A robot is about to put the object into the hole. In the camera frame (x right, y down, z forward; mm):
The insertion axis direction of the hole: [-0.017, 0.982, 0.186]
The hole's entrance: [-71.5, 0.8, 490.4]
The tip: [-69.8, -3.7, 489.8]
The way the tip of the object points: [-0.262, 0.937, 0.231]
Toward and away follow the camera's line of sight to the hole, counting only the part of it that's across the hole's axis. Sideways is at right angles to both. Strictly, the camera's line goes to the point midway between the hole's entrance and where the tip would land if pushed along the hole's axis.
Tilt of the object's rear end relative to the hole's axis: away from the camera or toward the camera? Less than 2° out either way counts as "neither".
toward
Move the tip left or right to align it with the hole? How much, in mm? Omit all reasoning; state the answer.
left, 1.7 mm
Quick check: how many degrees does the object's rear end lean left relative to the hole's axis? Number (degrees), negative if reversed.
-13.7
